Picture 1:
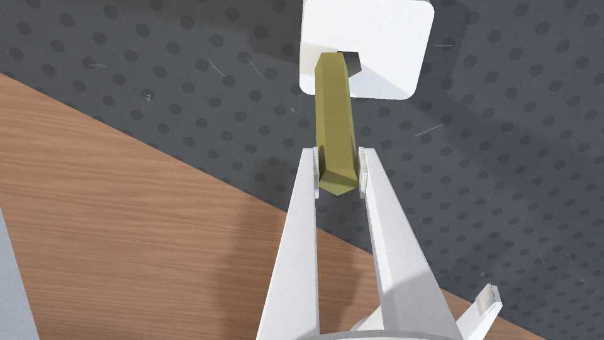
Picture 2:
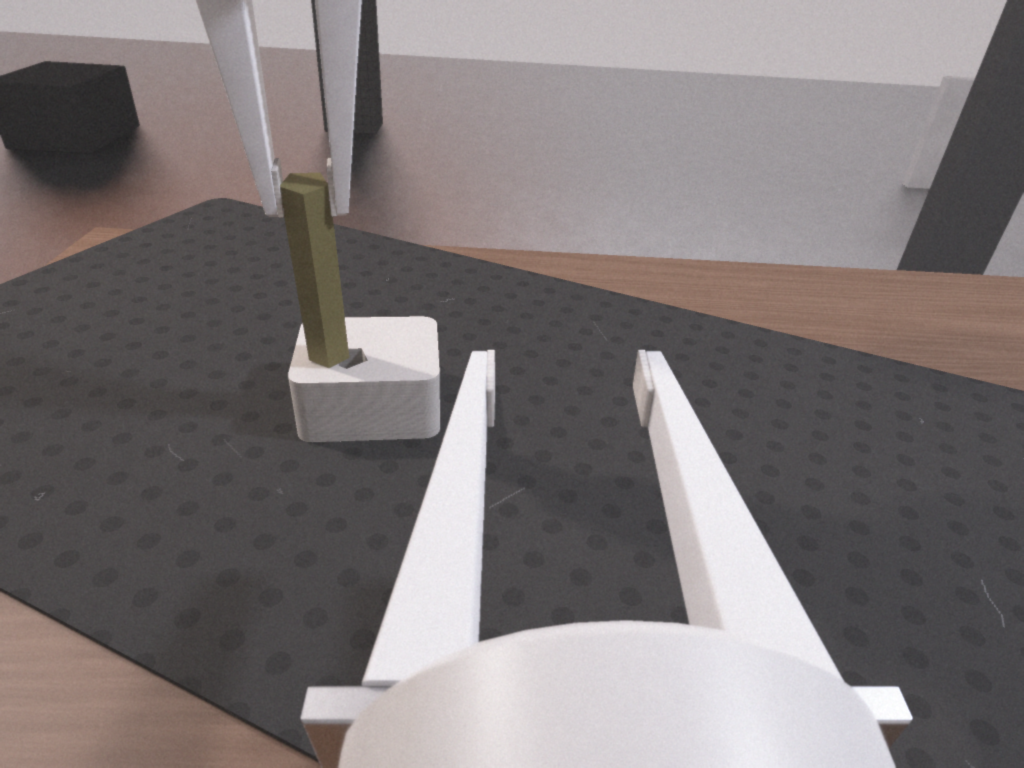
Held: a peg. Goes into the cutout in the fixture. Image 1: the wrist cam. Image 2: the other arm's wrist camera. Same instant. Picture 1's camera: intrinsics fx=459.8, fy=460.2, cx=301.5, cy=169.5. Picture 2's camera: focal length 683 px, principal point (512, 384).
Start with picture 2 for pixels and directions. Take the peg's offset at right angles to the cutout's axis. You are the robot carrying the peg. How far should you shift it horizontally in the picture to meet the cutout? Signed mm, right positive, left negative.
+8 mm
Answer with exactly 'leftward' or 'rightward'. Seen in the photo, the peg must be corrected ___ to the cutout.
rightward
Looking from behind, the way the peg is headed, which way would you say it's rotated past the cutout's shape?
Counterclockwise.
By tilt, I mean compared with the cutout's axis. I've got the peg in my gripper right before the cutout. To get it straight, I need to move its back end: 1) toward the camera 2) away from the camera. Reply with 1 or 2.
2
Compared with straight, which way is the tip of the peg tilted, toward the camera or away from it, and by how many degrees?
Away from the camera, 8°
